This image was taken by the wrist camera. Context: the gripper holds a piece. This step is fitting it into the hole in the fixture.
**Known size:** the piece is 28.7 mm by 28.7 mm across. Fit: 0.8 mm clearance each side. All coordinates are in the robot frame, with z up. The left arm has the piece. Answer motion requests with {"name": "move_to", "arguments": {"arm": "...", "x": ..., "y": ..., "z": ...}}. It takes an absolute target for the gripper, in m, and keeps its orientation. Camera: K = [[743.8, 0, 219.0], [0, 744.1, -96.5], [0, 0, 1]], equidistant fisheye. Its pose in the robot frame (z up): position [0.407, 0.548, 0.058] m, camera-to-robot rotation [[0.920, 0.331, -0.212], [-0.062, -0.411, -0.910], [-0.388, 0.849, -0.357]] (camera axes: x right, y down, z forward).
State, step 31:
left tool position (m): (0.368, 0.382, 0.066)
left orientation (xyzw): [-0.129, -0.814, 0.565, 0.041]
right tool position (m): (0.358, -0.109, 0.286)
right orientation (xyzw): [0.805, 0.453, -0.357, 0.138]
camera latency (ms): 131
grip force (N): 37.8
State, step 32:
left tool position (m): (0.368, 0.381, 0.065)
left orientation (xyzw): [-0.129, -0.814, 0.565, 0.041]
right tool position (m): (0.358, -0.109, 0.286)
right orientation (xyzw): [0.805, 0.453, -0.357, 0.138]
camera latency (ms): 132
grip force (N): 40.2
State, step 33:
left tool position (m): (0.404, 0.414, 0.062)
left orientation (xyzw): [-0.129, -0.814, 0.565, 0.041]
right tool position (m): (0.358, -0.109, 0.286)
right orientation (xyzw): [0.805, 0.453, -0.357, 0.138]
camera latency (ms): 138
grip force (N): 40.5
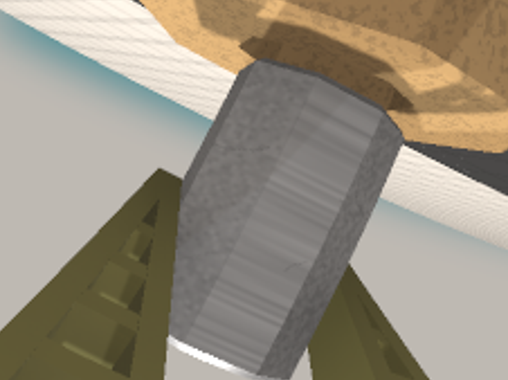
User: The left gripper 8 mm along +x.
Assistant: {"name": "move_to", "arguments": {"arm": "left", "x": 0.412, "y": 0.414, "z": 0.062}}
